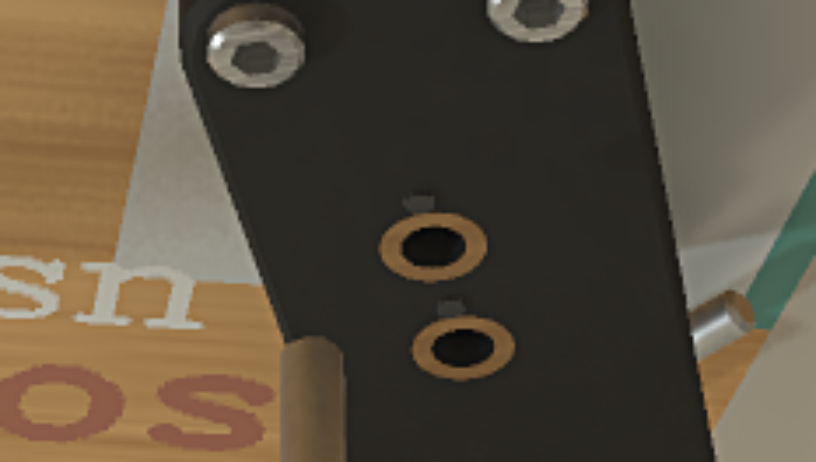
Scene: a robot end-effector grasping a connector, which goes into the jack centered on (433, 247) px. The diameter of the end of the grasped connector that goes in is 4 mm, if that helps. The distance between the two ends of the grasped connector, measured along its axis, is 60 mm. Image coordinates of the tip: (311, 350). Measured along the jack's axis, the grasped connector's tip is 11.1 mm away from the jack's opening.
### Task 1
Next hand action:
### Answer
Shift the connector 8.4 mm right and 4.7 mm away from the camera. Then slide it straight in.
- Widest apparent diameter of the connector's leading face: 44 px
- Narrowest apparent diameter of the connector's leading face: 28 px
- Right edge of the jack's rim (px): (466, 245)
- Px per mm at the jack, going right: 14.5
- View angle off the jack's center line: 52 degrees
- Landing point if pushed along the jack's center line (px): (307, 208)
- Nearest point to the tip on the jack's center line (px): (445, 388)
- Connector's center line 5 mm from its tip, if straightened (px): (314, 419)
